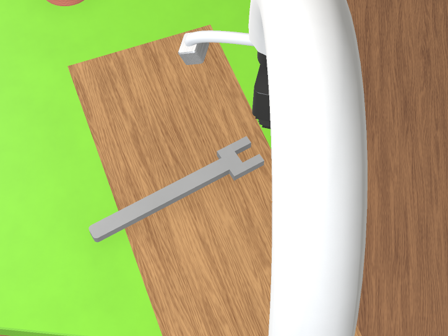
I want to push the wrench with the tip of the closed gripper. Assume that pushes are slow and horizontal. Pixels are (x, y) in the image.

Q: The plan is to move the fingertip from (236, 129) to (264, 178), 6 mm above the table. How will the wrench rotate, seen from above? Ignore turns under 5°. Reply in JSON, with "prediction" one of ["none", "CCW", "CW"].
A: {"prediction": "CW"}

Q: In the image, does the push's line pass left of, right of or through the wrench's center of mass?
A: Right of it

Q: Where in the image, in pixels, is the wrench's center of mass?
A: (183, 187)

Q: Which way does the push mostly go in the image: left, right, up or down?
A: down
